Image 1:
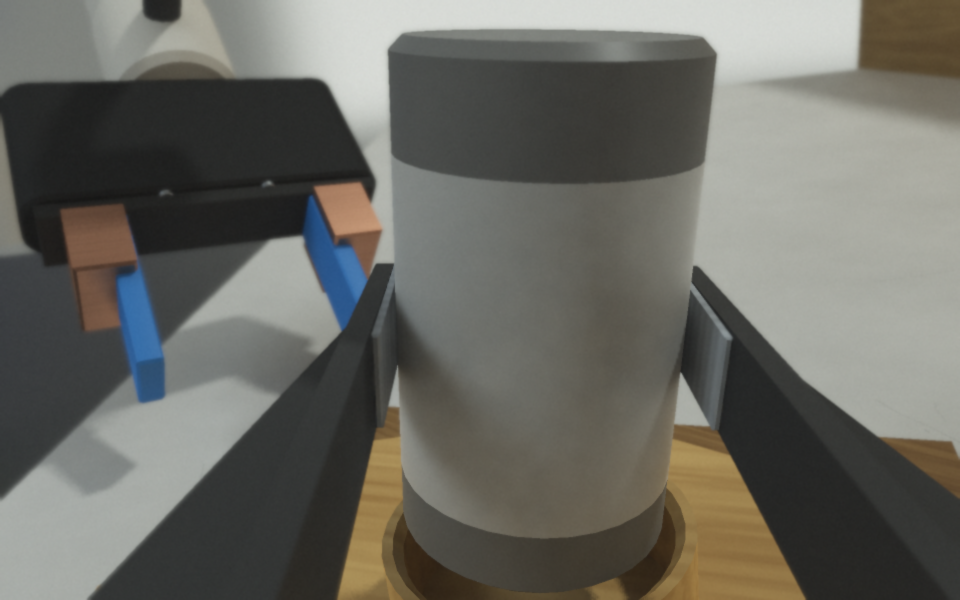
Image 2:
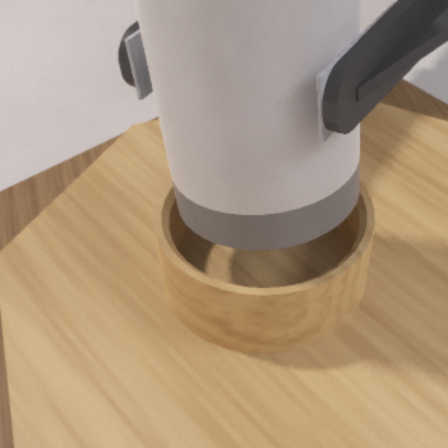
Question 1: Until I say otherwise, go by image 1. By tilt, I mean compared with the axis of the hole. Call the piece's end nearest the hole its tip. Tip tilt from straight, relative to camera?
2° away from the camera.
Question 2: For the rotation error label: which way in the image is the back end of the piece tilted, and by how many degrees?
Right, 7°
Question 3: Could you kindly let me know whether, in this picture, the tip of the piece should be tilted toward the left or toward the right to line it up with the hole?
The tip should be tilted toward the right.
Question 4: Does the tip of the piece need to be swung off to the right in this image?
Yes.
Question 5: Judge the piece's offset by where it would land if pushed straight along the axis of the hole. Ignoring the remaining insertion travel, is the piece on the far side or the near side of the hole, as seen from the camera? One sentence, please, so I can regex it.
It is on the near side.
